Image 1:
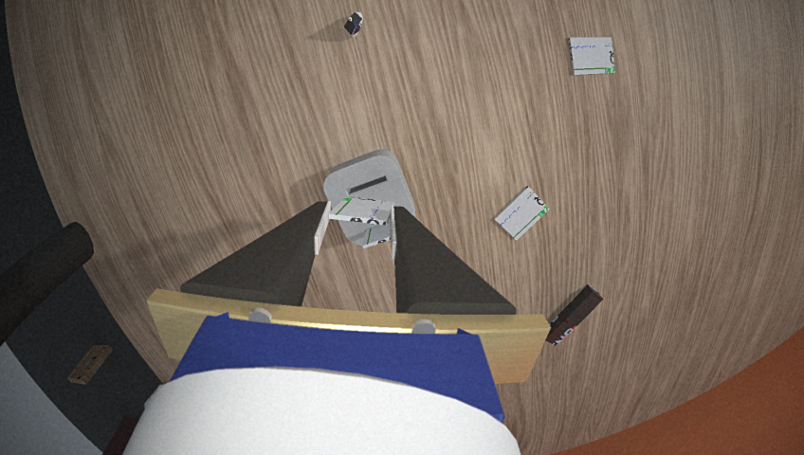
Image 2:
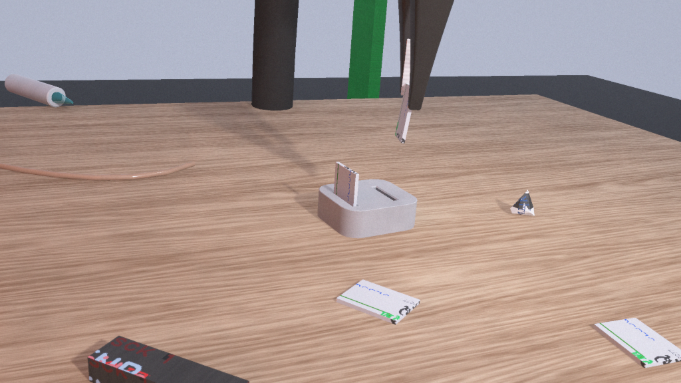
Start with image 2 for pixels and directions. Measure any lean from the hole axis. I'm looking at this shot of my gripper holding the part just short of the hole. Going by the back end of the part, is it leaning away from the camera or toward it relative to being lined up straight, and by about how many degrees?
Away from the camera, 5.9°
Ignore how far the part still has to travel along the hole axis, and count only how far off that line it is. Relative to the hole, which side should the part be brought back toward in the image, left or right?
Left
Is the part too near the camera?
Yes
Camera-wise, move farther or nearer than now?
Farther
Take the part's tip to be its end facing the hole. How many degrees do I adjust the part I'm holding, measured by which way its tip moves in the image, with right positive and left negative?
6.4°
